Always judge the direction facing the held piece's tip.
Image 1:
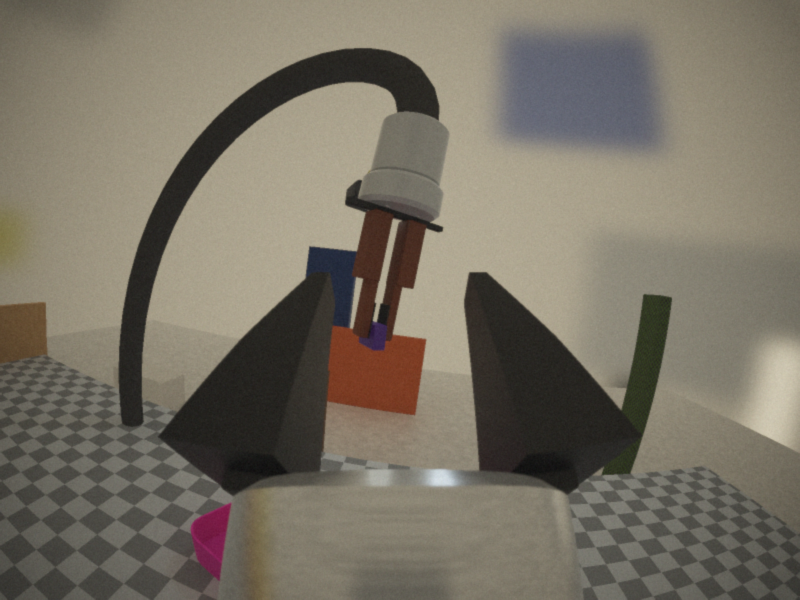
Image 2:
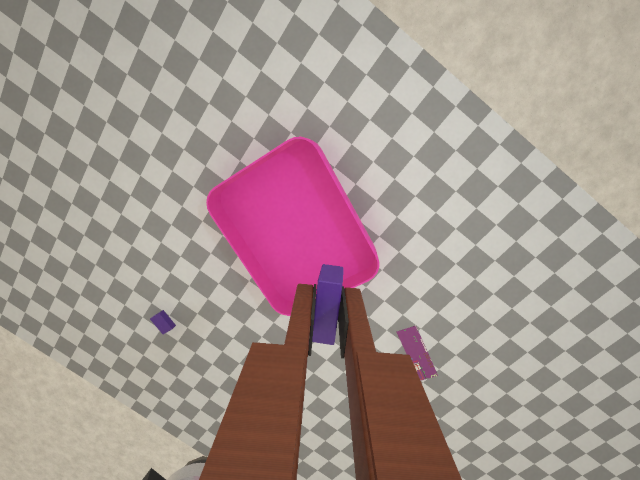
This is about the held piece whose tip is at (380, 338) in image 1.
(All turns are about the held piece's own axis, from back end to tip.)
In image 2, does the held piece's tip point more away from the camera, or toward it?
Away
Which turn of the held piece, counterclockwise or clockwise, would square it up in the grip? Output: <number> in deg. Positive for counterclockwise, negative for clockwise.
-5
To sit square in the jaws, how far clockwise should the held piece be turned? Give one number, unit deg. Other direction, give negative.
5
